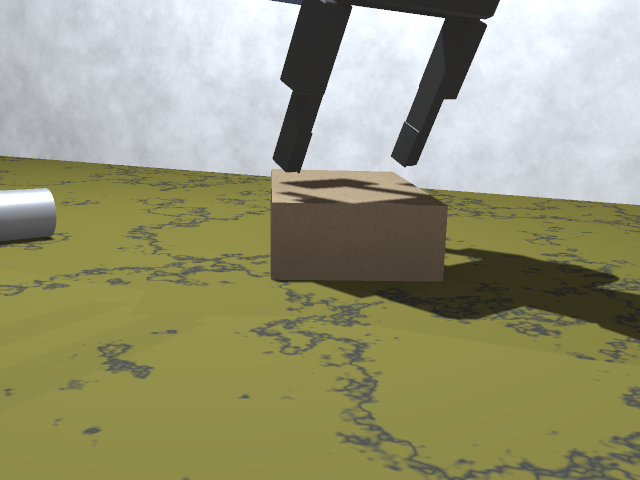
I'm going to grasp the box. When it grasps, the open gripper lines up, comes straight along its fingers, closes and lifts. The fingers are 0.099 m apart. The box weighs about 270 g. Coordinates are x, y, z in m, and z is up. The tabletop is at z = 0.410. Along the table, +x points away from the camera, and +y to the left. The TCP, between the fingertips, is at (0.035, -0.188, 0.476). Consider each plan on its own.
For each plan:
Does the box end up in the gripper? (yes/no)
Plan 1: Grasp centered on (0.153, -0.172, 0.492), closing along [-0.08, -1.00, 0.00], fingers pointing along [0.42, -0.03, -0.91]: no
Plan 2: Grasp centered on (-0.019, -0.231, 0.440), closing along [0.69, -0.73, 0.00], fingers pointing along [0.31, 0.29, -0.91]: no
